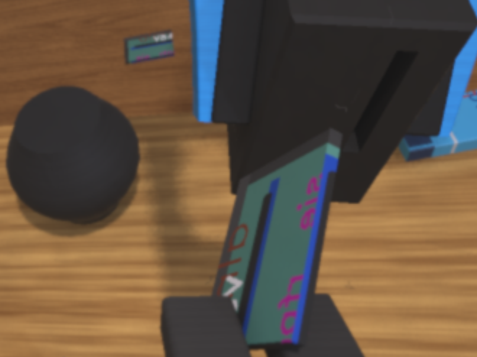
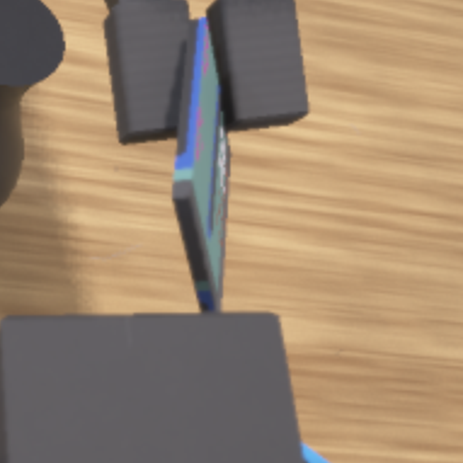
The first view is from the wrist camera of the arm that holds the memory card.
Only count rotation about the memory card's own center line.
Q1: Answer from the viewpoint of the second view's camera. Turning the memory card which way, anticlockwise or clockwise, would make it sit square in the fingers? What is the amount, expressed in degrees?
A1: clockwise, 19 degrees
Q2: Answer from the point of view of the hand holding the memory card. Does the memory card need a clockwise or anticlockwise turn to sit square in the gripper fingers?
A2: anticlockwise
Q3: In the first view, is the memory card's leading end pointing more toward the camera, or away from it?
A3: away
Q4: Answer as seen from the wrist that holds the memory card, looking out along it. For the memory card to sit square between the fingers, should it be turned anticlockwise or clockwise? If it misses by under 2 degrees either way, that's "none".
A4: anticlockwise
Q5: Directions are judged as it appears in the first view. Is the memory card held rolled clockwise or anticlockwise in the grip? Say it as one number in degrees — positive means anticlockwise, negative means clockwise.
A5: -19
